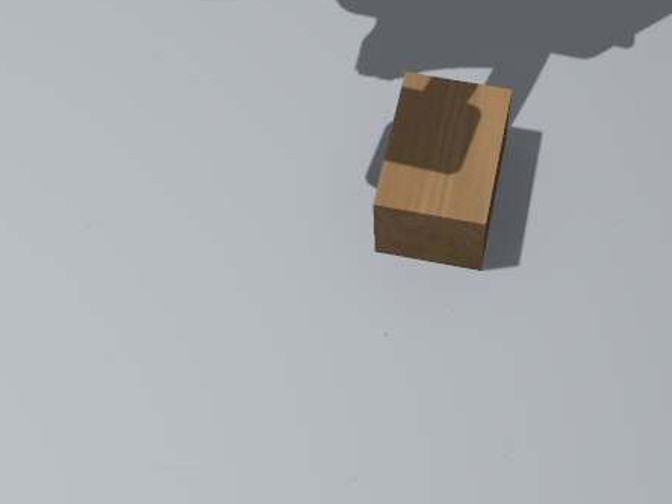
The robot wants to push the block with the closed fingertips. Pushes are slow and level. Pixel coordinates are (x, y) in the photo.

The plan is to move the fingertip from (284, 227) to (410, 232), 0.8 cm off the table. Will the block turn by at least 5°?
Yes
